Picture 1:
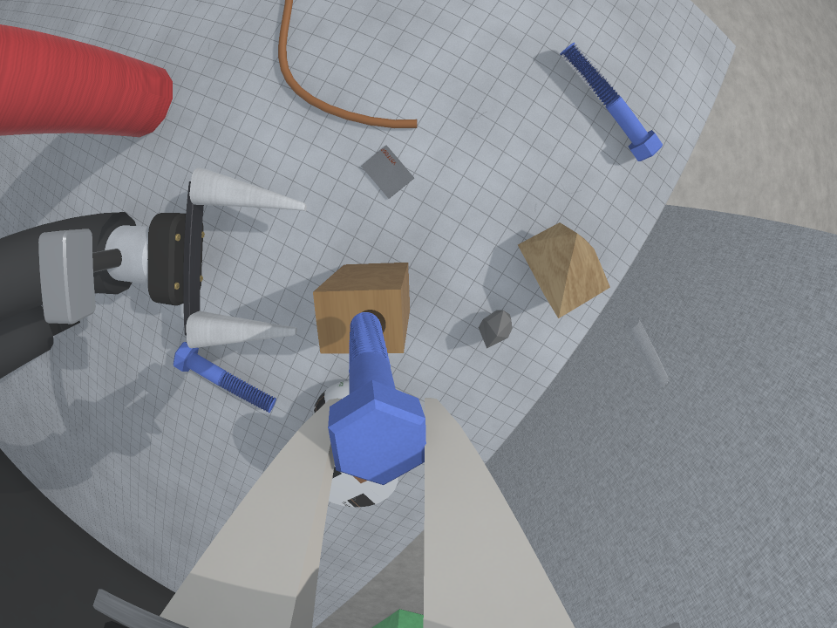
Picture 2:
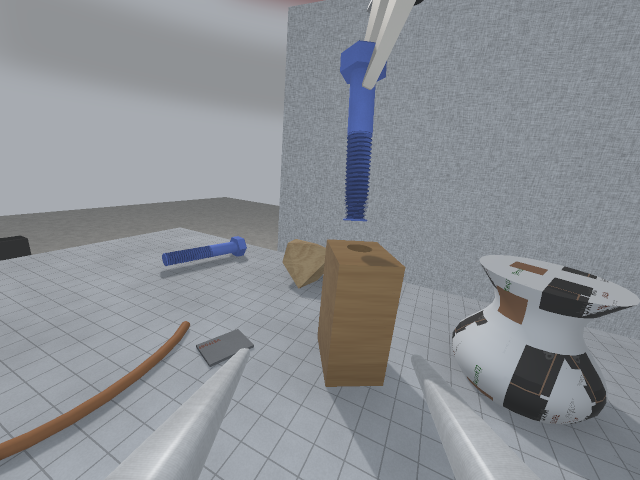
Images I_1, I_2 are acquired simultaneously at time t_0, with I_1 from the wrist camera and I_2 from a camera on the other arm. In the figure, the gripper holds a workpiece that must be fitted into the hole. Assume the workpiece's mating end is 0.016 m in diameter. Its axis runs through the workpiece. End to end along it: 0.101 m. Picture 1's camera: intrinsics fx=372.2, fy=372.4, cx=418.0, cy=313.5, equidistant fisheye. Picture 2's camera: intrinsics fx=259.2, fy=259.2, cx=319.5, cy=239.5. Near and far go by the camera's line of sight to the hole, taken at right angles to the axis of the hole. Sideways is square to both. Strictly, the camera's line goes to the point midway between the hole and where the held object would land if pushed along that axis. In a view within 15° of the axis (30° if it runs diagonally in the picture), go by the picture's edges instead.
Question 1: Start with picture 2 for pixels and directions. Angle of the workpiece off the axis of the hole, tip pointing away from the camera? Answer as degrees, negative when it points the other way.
-10
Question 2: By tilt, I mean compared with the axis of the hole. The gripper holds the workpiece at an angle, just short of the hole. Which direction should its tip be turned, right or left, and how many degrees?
Left, 4 degrees
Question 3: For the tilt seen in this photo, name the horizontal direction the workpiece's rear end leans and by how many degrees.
Left, 4°
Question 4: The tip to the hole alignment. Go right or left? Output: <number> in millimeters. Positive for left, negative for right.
-5
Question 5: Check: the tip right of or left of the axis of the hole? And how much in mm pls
5 mm left
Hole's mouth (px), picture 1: [370, 324]
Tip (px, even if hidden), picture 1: [365, 326]
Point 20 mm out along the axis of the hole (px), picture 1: [365, 337]
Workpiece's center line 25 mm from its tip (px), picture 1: [367, 344]
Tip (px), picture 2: [355, 220]
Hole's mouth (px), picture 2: [359, 248]
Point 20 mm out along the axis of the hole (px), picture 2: [363, 218]
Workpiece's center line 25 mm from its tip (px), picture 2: [357, 181]
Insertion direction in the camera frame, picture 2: [-0.09, 0.96, 0.27]
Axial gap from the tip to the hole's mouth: 18 mm
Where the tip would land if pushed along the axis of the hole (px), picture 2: [351, 247]
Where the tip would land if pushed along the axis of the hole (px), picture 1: [370, 315]
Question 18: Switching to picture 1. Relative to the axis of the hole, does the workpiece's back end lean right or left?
Right
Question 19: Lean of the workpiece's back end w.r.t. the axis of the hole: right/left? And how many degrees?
9 degrees right
